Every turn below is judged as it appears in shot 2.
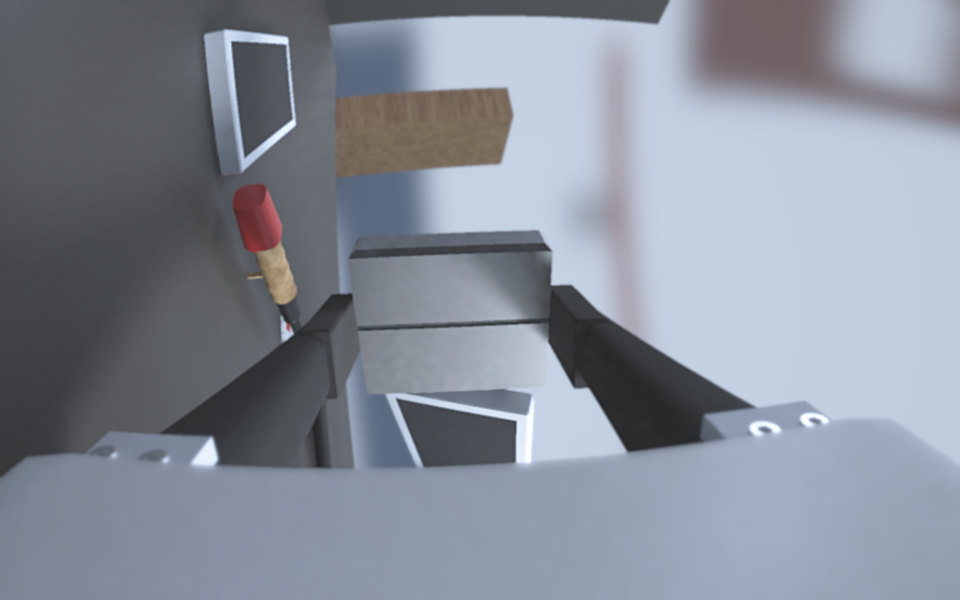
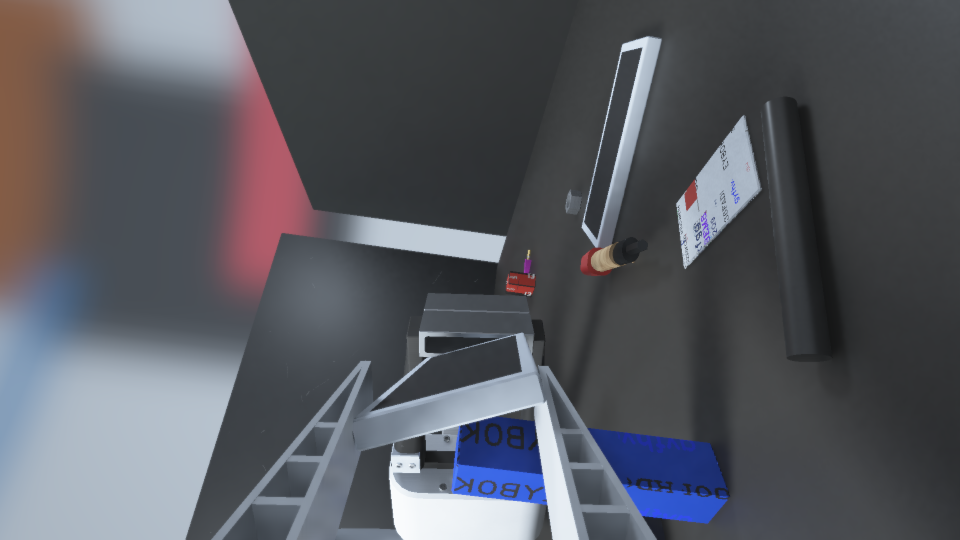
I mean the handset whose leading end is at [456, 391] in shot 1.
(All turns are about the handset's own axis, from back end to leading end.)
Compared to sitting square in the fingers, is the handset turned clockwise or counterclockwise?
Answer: Counterclockwise
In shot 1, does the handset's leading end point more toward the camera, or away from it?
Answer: Toward
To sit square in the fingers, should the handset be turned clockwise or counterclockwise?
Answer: Clockwise
